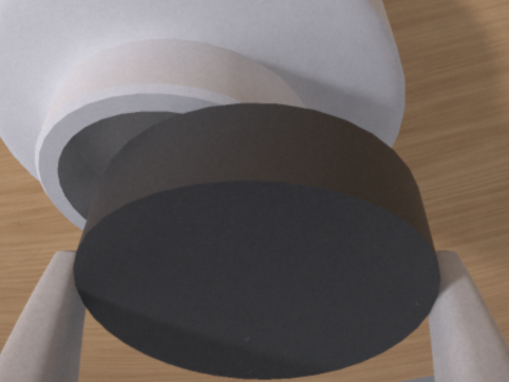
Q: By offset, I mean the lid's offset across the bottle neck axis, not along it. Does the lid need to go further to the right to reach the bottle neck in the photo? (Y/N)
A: N
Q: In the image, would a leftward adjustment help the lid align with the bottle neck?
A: Yes
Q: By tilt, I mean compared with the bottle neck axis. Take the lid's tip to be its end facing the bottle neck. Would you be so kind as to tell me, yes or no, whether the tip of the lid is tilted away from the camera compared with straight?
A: Yes
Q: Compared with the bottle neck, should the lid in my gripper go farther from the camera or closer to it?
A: It should go closer to the camera.
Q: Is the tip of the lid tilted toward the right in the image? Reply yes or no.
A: yes
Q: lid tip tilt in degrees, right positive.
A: 1.6
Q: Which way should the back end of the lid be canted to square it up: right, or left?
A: It should be canted right.
